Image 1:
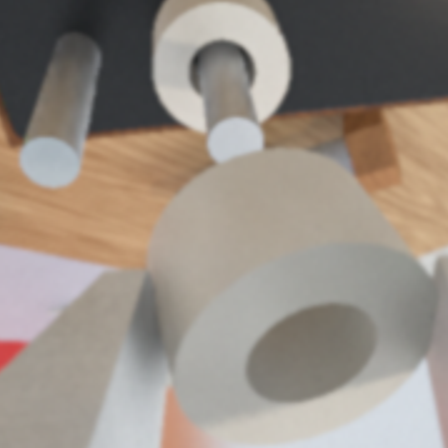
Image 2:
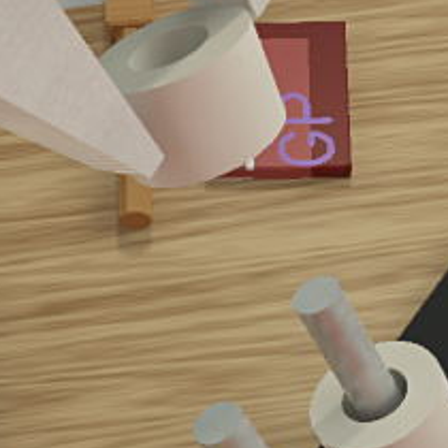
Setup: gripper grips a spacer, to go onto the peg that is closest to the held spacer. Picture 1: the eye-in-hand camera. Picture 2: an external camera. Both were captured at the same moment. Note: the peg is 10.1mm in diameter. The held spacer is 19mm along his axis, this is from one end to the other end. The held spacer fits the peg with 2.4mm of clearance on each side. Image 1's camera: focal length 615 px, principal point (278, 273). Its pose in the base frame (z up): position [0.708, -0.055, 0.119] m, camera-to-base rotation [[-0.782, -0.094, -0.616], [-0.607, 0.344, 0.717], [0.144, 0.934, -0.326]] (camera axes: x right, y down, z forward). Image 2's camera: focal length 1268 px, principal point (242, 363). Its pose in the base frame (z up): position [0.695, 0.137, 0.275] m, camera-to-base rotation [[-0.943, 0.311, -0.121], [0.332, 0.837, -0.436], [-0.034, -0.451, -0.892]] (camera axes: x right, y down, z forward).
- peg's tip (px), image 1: (235, 143)
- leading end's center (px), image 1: (263, 251)
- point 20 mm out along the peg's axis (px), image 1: (247, 205)
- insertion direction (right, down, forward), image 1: [-0.15, -0.65, 0.75]
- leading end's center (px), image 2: (207, 141)
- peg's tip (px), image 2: (315, 294)
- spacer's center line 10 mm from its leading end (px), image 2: (187, 92)
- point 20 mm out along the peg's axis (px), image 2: (273, 222)
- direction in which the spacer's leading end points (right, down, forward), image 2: [0.34, 0.75, 0.57]
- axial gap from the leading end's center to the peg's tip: 39 mm
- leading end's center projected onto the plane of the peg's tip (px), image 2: (295, 288)
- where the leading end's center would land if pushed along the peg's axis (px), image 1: (235, 114)

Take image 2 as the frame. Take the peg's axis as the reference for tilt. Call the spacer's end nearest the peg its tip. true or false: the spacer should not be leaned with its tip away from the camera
false

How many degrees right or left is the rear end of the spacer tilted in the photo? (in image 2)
7° right.

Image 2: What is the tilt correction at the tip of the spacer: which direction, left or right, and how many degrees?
Right, 7°

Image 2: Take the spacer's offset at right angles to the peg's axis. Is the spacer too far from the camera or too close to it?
Too far from the camera, by 5 mm.

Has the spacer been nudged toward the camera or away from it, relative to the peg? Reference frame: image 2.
Away from it
